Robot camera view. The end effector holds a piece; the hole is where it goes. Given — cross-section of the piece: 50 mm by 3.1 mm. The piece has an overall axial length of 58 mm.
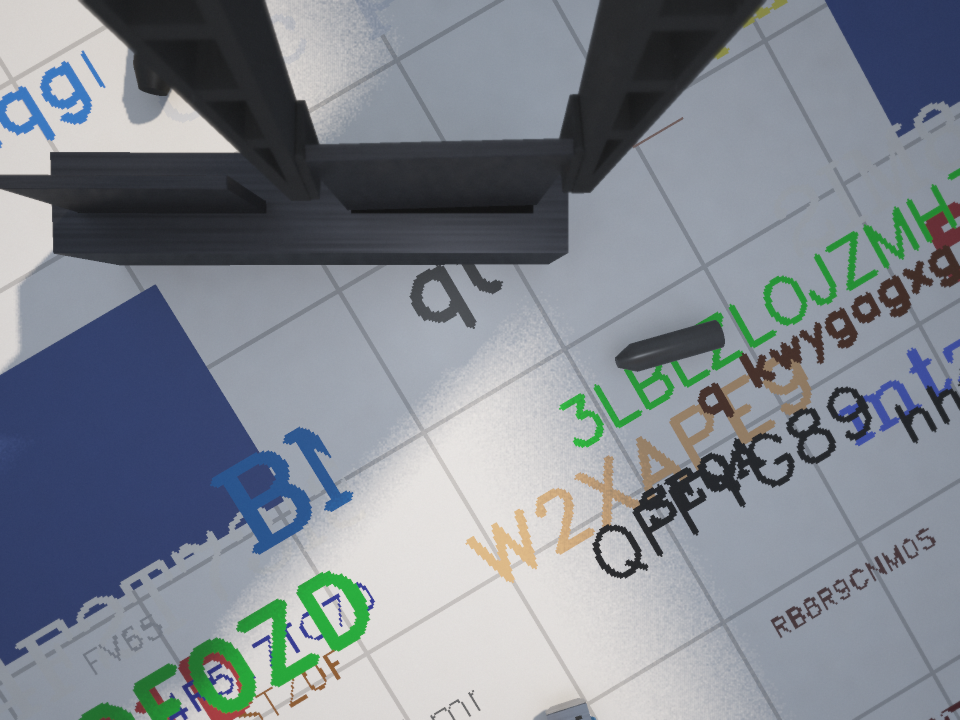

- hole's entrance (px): (442, 207)
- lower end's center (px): (442, 201)
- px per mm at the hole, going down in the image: 3.7
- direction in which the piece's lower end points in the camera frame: [-0.05, -0.05, 1.00]
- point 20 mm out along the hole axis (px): (442, 194)
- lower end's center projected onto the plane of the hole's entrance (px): (442, 206)

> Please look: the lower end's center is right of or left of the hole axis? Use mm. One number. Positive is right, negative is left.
0

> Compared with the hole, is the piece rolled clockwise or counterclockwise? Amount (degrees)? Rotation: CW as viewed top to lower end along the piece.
2 degrees counterclockwise

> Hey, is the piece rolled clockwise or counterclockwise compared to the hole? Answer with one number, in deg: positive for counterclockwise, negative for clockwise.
2

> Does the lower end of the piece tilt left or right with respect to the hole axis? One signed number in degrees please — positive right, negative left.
0
